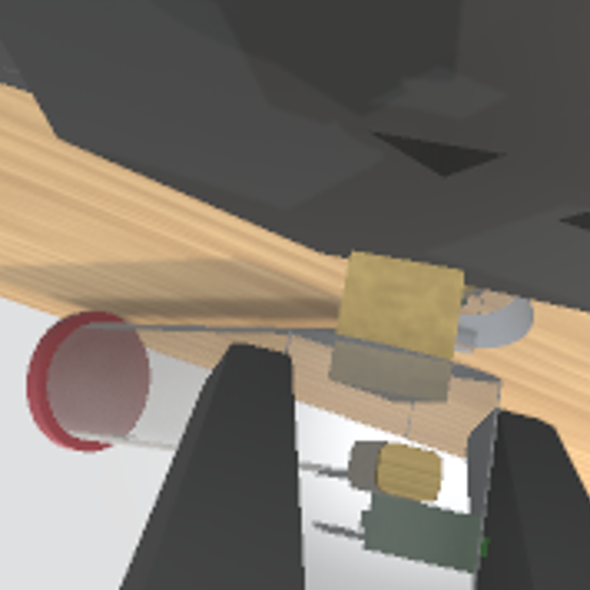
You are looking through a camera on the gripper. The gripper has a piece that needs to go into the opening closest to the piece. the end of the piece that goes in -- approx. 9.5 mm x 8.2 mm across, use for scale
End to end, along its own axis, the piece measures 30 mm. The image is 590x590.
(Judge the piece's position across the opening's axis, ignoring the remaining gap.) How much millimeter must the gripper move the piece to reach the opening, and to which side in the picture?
0.7 mm to the right
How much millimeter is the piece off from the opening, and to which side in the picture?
0.7 mm to the left
